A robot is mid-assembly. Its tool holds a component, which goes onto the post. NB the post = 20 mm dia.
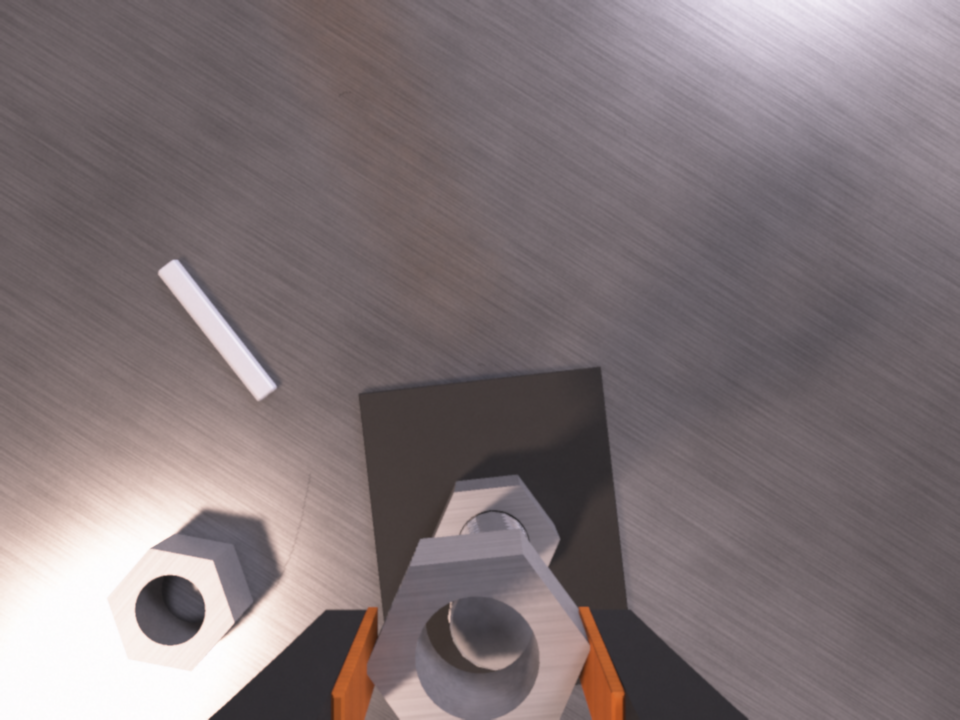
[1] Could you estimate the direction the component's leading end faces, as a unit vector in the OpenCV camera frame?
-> [0.02, 0.00, 1.00]
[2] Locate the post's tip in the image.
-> (497, 622)
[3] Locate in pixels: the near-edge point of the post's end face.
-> (496, 577)
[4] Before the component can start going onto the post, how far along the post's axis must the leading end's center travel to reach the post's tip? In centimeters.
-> 0.99 cm
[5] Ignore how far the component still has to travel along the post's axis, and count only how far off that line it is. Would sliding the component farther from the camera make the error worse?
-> No
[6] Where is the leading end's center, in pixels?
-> (479, 619)
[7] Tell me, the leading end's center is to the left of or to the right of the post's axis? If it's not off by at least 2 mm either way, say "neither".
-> left
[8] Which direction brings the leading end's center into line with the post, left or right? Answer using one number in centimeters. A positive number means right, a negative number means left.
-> +0.35
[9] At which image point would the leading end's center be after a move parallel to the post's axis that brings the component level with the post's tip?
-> (479, 600)
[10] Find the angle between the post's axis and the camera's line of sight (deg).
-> 21°
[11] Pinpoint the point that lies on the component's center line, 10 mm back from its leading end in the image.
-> (478, 641)
